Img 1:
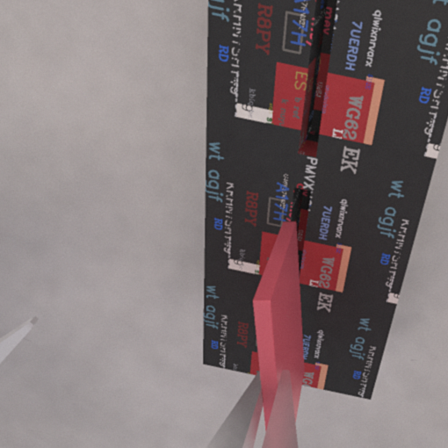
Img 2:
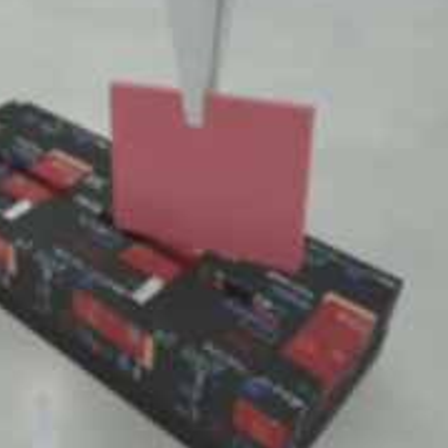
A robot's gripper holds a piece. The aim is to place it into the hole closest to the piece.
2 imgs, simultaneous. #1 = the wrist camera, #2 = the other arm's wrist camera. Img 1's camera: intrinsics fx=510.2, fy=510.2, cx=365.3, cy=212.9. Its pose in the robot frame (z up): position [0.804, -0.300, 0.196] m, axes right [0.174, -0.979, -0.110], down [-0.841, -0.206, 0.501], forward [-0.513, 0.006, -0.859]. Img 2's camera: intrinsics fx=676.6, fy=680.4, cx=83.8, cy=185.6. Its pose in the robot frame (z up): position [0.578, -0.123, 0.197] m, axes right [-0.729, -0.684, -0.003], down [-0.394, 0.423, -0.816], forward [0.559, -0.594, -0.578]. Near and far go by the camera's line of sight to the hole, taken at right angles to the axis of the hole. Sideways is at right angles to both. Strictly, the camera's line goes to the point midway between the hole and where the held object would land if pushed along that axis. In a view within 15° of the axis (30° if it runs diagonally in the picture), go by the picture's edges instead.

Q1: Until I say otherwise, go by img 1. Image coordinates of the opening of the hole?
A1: (293, 264)

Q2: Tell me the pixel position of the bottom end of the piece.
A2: (294, 300)

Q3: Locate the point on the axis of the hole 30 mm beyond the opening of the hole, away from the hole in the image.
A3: (272, 317)

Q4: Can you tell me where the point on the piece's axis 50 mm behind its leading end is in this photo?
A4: (272, 391)

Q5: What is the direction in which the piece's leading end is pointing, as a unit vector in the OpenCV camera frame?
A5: [0.00, -0.38, 0.93]

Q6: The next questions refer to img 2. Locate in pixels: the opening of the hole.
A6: (169, 253)

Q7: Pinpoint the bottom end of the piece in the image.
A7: (202, 245)

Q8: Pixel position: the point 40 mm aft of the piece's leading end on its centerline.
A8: (203, 135)

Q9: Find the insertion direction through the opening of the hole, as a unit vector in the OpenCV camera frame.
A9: [0.00, 0.82, 0.58]

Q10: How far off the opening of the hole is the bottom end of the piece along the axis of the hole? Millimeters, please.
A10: 7.8 mm

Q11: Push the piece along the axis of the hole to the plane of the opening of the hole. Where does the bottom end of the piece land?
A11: (200, 262)

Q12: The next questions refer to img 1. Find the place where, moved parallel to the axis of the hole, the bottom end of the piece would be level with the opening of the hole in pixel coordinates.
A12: (299, 287)

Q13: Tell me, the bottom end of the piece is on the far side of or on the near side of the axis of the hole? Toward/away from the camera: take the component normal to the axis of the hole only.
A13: far side

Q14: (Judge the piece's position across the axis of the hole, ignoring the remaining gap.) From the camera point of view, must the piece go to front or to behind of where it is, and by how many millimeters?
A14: To front, 10.0 mm

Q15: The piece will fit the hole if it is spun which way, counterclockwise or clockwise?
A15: clockwise

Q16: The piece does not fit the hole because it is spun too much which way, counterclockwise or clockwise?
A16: counterclockwise

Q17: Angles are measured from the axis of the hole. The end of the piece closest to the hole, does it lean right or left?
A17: It leans left.

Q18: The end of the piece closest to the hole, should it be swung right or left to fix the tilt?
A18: It should be swung right.

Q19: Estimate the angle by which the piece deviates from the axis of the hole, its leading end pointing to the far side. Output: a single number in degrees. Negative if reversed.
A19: +10

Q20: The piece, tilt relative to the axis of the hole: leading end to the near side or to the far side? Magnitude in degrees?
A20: far side, 10 degrees

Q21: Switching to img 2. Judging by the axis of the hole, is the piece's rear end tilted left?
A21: yes

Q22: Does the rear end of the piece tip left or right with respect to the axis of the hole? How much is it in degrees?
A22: left, 5 degrees
